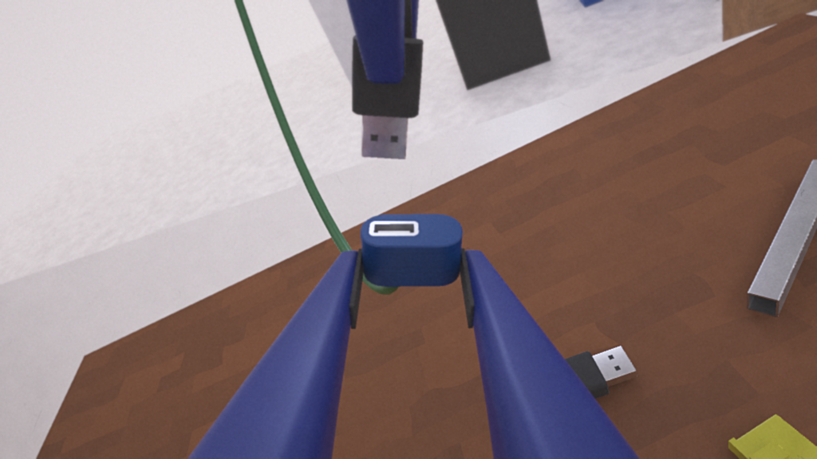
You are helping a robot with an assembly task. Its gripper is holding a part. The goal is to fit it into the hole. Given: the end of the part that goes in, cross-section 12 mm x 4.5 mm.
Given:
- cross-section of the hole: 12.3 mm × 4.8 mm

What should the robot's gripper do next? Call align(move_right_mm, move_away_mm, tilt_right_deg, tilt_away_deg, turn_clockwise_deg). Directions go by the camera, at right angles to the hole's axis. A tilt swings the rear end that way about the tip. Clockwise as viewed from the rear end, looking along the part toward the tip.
align(2.1, -0.5, -4, -6, 0)

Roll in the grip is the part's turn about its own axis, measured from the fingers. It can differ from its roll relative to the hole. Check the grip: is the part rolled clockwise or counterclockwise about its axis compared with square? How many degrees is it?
counterclockwise, 9°

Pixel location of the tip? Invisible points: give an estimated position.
(383, 155)

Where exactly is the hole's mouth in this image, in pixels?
(394, 228)

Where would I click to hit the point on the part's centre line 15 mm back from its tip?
(386, 101)

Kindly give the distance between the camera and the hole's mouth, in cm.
14.6 cm

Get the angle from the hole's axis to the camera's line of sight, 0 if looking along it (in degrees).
53°

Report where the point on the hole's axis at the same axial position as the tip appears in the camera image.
(391, 156)

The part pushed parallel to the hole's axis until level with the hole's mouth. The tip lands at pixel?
(386, 227)
